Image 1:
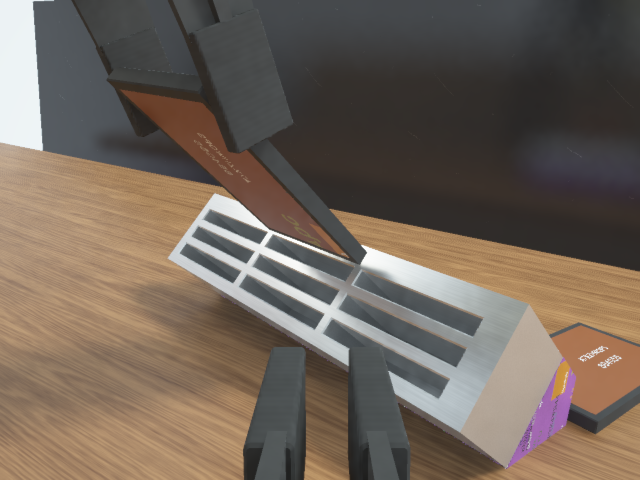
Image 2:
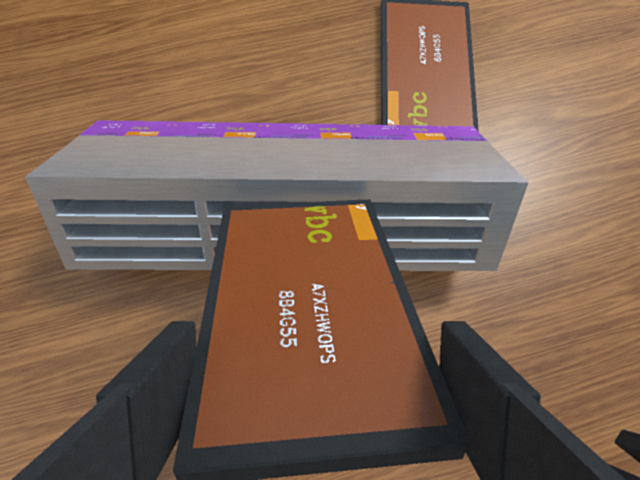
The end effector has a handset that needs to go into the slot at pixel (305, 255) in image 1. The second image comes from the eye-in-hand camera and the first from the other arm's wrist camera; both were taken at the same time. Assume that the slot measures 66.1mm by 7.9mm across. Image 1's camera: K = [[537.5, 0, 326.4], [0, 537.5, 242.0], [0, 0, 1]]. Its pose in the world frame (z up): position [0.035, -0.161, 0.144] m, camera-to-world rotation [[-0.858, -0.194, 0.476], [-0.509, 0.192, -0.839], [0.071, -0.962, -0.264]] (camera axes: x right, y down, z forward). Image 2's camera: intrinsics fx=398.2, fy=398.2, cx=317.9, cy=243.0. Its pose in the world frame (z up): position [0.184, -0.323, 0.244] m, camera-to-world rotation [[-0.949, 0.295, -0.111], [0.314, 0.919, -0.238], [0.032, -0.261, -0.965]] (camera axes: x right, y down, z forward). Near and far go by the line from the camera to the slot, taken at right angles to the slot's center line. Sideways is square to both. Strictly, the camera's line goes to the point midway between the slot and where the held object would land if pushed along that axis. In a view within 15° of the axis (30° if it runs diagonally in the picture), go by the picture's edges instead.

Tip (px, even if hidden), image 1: (315, 240)
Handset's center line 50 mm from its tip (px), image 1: (257, 182)
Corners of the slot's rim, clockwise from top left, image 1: (272, 234), (353, 267), (344, 280), (265, 246)
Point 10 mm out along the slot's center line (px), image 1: (294, 245)
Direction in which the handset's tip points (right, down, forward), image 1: [0.48, 0.50, 0.72]
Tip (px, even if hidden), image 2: (298, 208)
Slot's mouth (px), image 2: (276, 209)
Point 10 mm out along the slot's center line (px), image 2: (274, 220)
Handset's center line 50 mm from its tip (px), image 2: (306, 280)
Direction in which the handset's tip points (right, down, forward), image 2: [-0.09, -0.58, 0.81]
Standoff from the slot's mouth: 10.0 mm
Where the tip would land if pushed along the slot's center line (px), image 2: (298, 198)
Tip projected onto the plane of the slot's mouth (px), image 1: (325, 251)
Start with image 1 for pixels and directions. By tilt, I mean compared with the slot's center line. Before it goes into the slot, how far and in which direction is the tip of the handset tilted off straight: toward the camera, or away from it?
4° away from the camera
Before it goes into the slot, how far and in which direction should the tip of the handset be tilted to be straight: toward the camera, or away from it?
4° toward the camera
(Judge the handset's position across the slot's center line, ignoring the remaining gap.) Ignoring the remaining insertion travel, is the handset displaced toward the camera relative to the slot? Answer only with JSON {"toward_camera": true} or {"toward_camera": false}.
{"toward_camera": true}
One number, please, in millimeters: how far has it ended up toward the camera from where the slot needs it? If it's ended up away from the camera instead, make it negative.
+9.0 mm
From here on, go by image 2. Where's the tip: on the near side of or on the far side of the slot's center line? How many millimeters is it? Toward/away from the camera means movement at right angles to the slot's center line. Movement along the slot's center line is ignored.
Near side, 7.4 mm
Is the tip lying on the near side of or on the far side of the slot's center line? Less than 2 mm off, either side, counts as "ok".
Near side
